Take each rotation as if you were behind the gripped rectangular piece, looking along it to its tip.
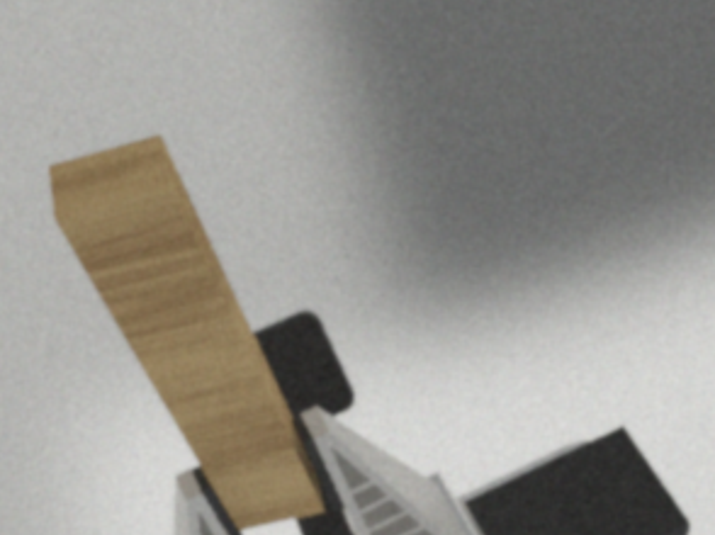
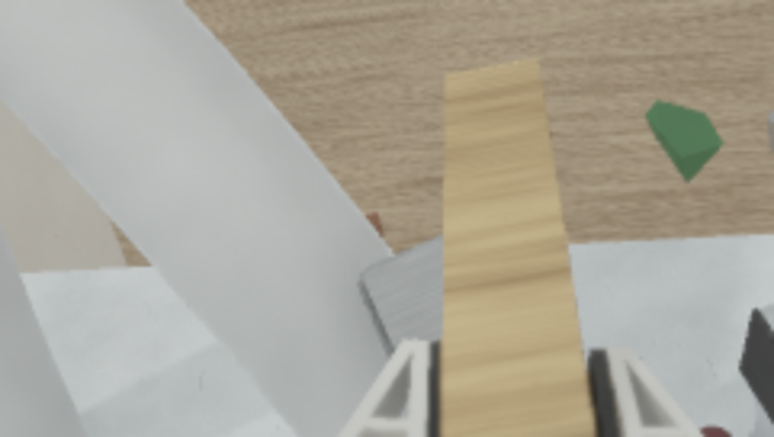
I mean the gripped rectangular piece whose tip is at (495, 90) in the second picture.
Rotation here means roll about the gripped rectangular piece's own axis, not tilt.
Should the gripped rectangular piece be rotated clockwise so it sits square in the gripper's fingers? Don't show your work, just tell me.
yes
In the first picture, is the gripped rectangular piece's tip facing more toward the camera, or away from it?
toward
